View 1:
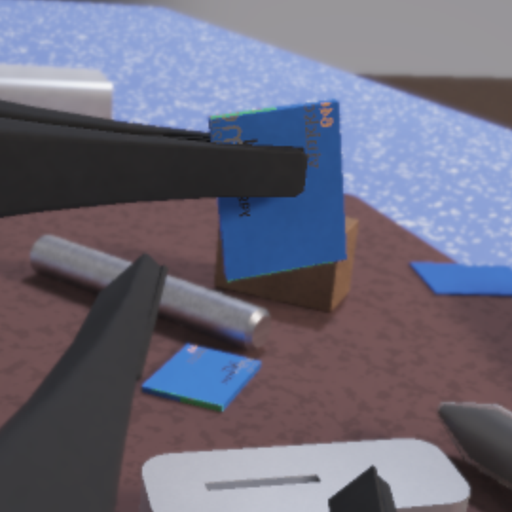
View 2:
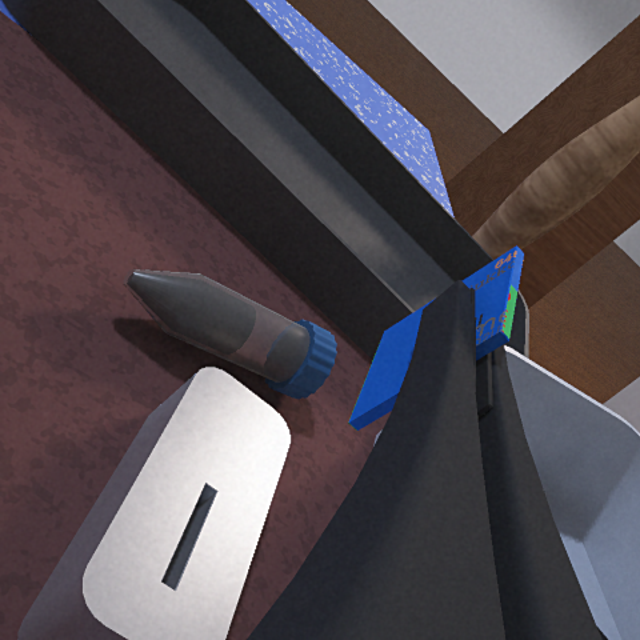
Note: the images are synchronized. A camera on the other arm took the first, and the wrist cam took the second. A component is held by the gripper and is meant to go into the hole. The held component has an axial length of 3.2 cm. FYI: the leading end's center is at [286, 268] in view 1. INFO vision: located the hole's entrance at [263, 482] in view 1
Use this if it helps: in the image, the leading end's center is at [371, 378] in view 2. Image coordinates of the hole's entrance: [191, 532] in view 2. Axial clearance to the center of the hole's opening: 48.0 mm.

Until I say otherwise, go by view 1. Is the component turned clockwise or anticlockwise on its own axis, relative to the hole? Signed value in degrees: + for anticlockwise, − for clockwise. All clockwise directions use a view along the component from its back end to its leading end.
0

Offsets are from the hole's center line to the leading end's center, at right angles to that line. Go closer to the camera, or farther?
Closer.

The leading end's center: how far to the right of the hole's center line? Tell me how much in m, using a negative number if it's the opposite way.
-0.0001

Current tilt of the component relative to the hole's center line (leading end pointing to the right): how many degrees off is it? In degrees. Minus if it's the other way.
10

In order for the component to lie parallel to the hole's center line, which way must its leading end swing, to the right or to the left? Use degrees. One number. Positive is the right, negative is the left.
-10

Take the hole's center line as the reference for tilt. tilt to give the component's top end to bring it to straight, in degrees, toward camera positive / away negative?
-6°
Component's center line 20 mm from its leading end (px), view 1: [279, 171]
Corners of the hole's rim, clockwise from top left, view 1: [204, 482], [317, 474], [320, 481], [207, 490]
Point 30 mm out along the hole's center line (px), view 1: [277, 354]
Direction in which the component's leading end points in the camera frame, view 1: [0.05, 0.89, 0.46]
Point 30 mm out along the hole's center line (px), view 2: [303, 441]
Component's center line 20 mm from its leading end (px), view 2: [457, 324]
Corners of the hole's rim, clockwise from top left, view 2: [206, 483], [217, 491], [175, 589], [162, 581]
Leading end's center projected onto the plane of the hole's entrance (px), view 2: [187, 528]
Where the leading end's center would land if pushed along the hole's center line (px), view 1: [263, 479]
